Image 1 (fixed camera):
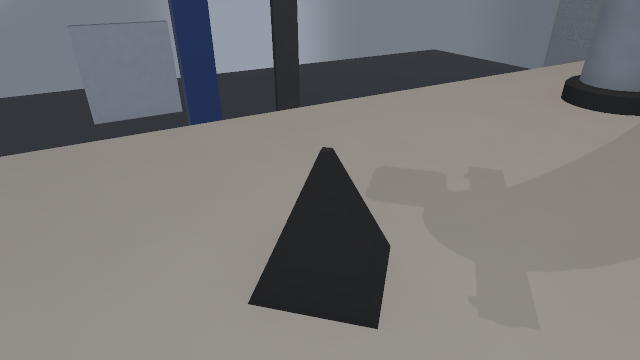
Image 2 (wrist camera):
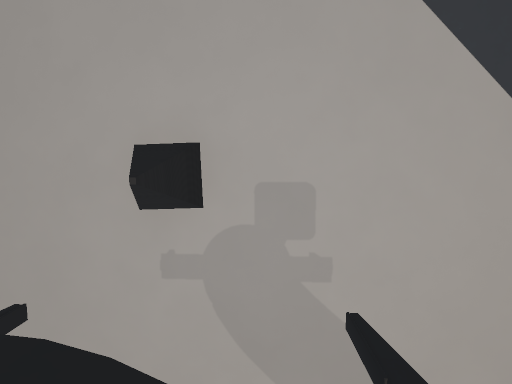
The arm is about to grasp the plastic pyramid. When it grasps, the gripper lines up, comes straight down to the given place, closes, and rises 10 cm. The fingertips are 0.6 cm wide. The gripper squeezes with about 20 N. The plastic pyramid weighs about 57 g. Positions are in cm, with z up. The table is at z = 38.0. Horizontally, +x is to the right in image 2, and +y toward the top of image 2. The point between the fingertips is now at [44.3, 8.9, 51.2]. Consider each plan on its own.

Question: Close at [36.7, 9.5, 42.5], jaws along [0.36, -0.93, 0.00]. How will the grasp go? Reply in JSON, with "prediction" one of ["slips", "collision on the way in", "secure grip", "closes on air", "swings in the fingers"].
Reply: {"prediction": "closes on air"}

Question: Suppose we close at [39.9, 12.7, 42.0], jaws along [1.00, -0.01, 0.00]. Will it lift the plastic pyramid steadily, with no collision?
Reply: Yes

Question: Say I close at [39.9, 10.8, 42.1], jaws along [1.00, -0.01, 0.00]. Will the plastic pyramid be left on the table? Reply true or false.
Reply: true

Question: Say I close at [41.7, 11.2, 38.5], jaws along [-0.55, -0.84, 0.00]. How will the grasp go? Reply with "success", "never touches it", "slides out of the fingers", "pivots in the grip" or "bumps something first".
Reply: slides out of the fingers

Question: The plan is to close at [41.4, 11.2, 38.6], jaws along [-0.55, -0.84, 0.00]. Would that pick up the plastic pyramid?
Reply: No

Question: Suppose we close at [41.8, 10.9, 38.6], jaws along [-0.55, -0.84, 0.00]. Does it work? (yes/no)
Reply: no
